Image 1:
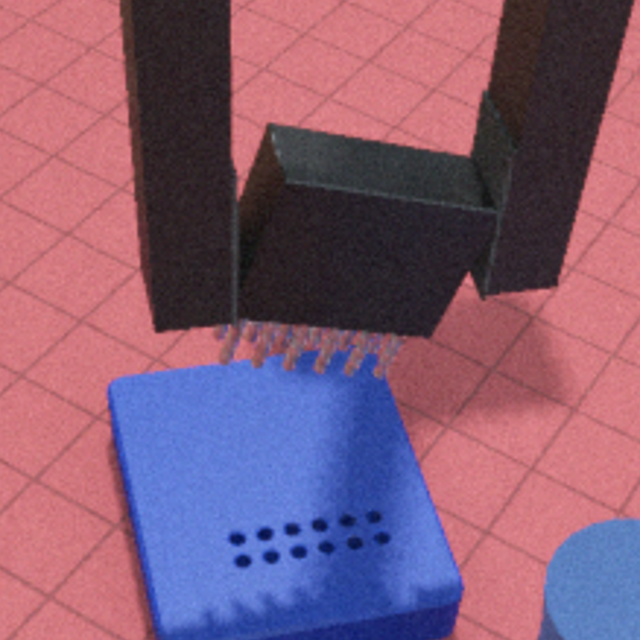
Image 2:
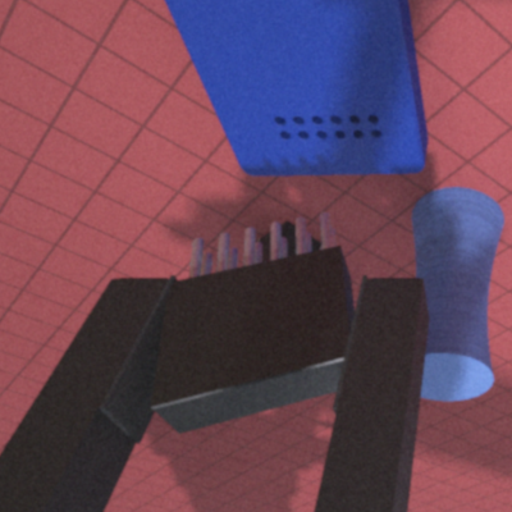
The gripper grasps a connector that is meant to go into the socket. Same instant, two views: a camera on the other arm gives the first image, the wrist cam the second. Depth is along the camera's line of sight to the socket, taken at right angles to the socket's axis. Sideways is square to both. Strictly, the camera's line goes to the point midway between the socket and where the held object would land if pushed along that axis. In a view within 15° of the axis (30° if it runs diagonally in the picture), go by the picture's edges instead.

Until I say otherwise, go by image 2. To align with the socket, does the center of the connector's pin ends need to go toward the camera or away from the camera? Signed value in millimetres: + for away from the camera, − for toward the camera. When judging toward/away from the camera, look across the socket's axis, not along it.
2.2
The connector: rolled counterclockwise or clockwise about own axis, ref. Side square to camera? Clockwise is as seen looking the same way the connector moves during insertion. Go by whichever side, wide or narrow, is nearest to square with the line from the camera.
counterclockwise
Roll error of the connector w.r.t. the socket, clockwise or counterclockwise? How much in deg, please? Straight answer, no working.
clockwise, 1°
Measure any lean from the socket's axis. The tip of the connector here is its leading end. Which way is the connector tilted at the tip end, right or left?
Left
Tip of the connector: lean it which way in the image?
Right
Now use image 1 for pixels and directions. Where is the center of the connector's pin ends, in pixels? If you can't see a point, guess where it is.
(300, 355)
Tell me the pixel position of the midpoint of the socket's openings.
(309, 537)
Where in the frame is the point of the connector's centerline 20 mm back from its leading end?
(345, 257)
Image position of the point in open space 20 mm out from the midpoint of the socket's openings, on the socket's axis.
(315, 465)
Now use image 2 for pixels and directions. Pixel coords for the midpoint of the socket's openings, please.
(328, 128)
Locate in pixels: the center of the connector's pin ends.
(266, 235)
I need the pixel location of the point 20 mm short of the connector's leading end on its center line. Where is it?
(265, 315)
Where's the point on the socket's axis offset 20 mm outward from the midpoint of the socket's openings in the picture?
(309, 178)
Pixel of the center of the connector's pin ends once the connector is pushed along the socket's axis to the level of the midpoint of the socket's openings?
(315, 116)
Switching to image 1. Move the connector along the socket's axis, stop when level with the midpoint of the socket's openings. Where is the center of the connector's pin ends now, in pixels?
(290, 522)
